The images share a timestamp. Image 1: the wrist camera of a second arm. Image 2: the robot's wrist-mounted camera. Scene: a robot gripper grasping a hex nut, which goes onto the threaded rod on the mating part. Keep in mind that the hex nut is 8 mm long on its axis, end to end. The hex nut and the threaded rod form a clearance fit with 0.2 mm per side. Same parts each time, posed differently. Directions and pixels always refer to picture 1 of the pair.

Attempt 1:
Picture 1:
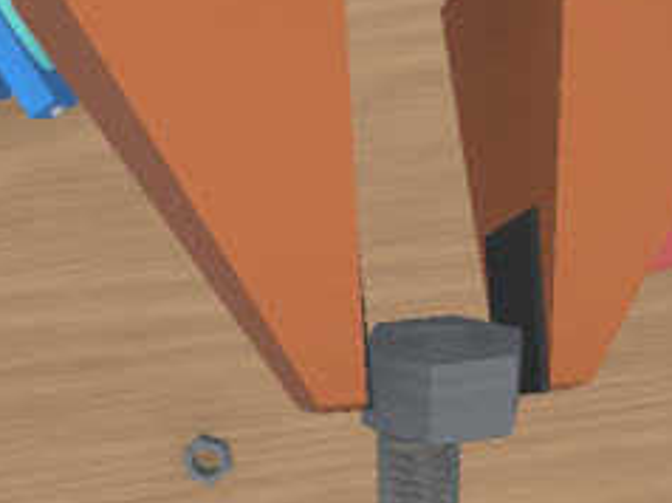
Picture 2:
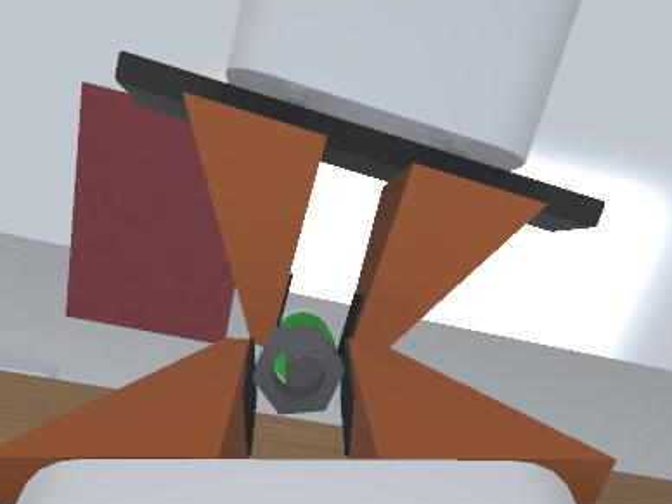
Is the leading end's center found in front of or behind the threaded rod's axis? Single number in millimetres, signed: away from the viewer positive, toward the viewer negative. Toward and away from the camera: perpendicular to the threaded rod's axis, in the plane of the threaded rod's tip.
-2
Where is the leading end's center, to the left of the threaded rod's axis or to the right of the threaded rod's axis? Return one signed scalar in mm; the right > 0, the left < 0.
3

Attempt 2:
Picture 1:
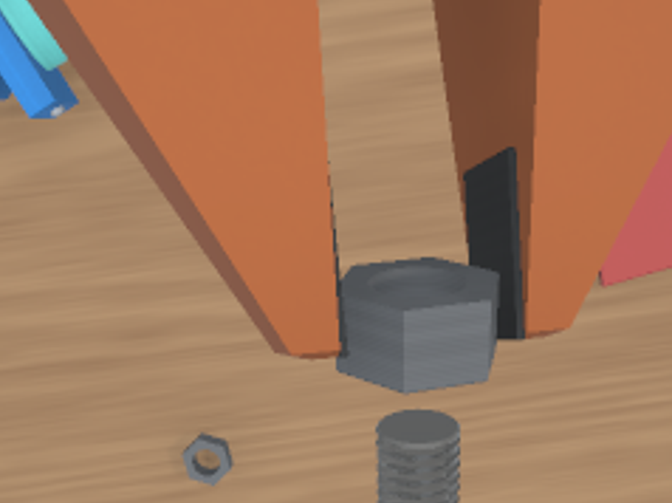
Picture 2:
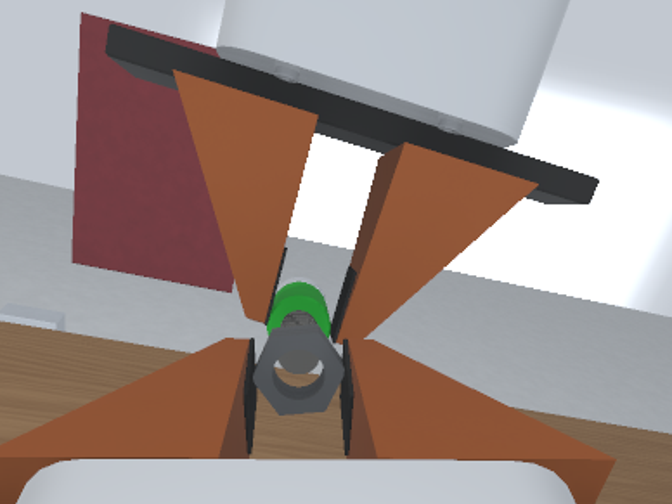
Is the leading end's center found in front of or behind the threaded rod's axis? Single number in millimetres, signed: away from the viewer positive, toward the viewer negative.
0
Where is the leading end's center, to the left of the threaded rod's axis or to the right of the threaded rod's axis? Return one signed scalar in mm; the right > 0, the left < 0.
0
